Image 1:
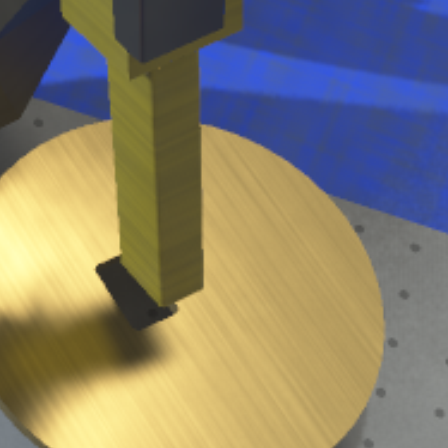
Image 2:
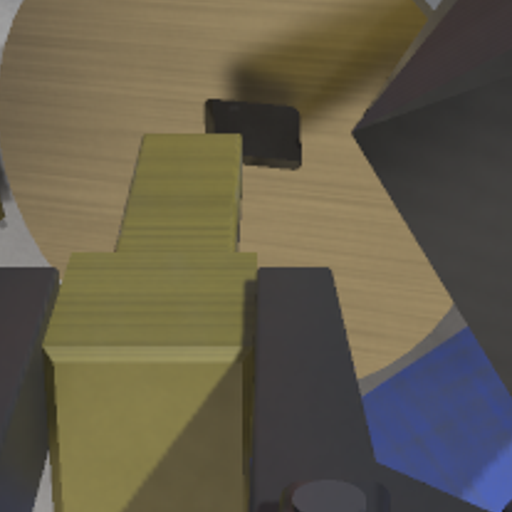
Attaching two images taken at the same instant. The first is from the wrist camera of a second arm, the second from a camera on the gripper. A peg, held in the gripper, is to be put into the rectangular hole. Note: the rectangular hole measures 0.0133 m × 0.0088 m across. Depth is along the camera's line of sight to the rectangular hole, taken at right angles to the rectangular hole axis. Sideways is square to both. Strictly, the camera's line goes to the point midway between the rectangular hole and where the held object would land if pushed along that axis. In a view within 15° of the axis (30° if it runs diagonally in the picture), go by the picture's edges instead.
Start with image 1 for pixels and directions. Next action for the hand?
Swing the peg's rear end 19° right and 9° toward the camera, pivoting on its tip. Move the peg 2.5 mm left and 2.2 mm away from the camera. Then slide it straight in.
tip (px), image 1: [161, 274]
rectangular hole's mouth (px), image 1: [136, 289]
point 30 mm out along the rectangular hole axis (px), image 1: [181, 199]
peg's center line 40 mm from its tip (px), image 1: [152, 79]
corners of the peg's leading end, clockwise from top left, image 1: [119, 260], [161, 240], [205, 288], [162, 308]
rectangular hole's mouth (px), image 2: [252, 134]
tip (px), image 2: [192, 163]
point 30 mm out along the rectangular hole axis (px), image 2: [155, 230]
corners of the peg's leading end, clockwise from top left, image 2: [141, 133], [241, 133], [242, 192], [143, 192]
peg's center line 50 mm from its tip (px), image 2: [166, 336]
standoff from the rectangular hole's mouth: 11.7 mm
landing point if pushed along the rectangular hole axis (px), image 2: [228, 128]
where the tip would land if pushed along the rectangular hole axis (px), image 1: [145, 306]
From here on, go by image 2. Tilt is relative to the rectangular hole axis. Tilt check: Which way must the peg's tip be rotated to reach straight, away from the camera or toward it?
The tip must be rotated 18° toward the camera.
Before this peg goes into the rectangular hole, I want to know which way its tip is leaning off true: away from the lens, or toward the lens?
Away from the lens
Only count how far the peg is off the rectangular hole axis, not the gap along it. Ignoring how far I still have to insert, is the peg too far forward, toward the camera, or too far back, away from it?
It's too far back.
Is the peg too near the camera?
No
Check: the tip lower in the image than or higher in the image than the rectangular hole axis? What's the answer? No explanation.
higher
